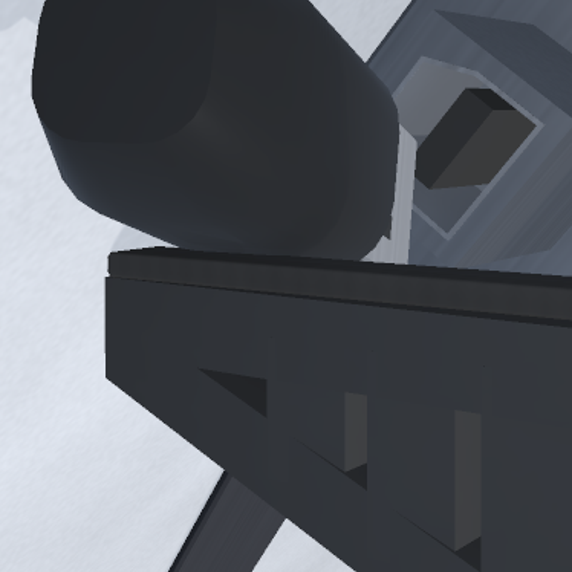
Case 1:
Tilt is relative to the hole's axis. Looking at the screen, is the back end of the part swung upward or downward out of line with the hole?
upward
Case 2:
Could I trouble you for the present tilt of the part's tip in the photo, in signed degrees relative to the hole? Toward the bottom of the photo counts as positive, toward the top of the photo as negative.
+12°
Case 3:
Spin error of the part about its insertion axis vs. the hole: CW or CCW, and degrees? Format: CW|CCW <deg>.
CCW 39
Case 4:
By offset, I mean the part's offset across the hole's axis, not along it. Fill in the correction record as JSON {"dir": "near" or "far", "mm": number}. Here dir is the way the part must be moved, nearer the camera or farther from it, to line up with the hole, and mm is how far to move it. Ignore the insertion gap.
{"dir": "near", "mm": 2.4}
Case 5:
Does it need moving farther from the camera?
No.
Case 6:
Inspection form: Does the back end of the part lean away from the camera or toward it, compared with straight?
The back end leans 13° toward the camera.
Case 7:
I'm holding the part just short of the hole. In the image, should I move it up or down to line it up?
up
